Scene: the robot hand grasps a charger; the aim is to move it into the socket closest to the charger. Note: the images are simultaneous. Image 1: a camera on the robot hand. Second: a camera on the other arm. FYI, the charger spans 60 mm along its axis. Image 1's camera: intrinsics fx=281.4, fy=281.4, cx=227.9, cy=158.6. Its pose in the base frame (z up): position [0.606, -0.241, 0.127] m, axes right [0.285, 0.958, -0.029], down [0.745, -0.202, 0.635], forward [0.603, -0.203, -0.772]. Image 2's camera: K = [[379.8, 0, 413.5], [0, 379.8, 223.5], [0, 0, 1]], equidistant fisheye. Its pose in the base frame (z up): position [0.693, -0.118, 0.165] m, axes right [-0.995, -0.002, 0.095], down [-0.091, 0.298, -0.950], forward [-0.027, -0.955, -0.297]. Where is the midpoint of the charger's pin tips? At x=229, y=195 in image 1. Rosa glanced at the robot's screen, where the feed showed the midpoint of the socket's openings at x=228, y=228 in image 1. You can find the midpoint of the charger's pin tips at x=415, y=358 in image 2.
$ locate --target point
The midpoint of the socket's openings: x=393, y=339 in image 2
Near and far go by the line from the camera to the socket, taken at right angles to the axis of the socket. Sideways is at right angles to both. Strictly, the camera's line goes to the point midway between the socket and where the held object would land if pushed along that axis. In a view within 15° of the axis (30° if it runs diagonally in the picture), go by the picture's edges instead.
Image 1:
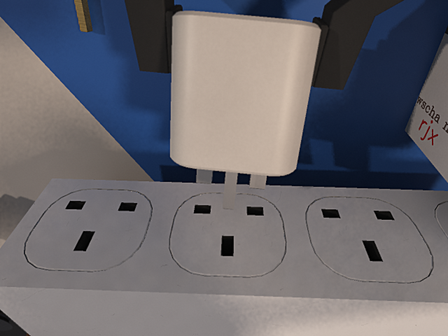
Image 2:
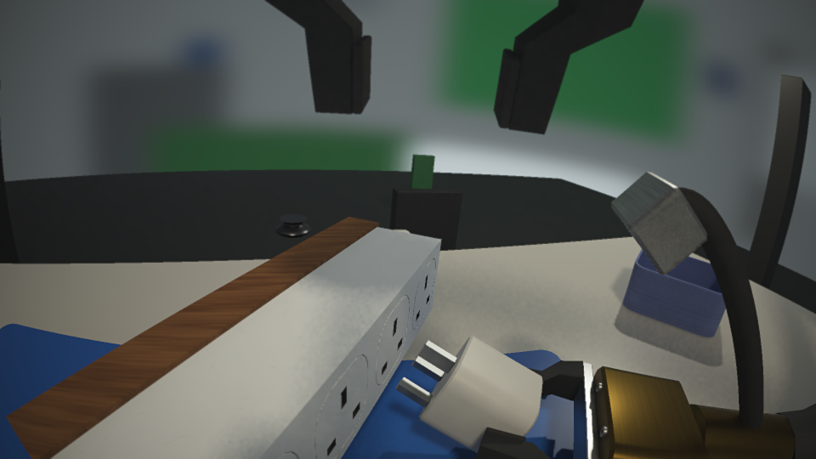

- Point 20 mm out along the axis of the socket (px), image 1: x=229, y=193
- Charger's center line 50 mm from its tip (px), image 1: x=243, y=57
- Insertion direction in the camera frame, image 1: [-0.02, 0.77, 0.64]
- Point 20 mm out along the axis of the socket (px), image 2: x=434, y=350
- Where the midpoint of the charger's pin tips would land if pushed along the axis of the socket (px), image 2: x=392, y=351
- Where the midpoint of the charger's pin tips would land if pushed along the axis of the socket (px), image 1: x=229, y=214
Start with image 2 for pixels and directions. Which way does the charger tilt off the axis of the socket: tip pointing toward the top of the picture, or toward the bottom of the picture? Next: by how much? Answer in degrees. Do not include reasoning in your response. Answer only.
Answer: Up, 18°
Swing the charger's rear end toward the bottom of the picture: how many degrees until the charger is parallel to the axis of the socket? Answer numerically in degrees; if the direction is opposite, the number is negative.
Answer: -18
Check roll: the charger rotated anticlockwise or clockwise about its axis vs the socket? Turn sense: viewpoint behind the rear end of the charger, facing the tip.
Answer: Clockwise
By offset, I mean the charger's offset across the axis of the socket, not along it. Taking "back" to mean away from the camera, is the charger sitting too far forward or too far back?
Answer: too far back
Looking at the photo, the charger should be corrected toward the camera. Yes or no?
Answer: Yes
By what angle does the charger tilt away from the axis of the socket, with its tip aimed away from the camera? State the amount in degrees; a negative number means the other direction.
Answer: -9
